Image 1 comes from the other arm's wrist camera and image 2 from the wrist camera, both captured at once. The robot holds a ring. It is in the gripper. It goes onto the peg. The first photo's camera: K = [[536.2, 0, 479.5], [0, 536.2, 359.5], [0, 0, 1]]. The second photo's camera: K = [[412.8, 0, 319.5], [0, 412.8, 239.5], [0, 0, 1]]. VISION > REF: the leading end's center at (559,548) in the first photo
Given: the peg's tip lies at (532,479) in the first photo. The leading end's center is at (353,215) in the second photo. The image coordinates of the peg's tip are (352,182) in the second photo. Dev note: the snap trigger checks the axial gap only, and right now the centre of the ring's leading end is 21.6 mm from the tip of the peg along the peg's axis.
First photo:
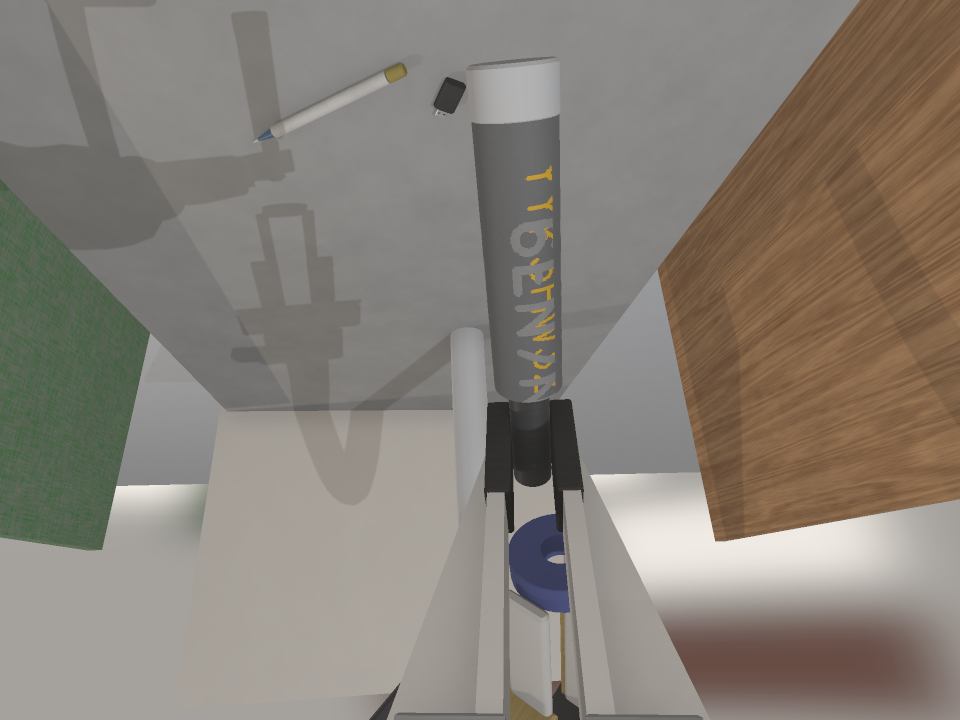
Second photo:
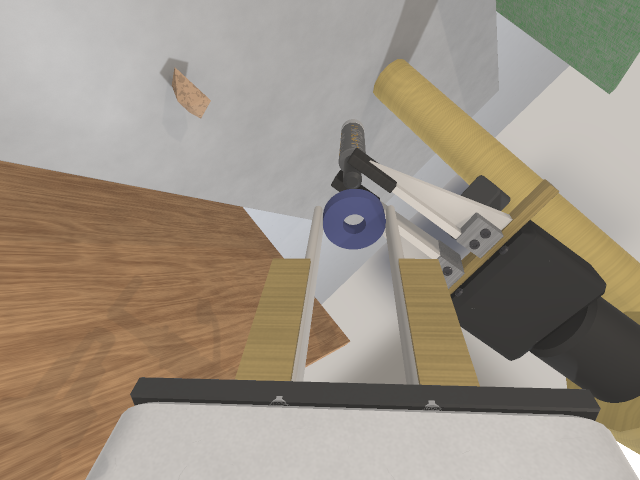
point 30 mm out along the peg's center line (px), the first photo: (536,553)
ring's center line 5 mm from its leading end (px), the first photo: (560,561)
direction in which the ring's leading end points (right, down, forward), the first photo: [-0.13, -0.90, -0.42]
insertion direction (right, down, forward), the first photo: [-0.09, -0.85, -0.51]
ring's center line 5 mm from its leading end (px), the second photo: (354,221)
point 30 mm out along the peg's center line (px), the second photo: (352,207)
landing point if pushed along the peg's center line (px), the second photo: (353,197)
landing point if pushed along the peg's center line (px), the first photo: (558,492)
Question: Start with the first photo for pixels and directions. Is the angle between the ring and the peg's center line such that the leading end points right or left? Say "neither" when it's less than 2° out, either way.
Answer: left
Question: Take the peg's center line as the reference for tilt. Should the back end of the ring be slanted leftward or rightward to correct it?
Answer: It should be slanted leftward.
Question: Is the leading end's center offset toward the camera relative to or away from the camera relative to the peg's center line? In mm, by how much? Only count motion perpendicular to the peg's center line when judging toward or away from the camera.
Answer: toward, 5.2 mm
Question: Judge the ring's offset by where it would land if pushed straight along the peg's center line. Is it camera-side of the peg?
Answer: Yes.
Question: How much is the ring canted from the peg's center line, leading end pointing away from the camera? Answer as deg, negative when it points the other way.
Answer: 5.8
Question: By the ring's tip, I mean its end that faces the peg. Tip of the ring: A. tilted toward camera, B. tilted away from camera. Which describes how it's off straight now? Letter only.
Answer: B
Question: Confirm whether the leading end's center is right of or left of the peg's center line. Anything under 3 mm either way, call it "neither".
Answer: right
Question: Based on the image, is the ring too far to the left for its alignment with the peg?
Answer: No
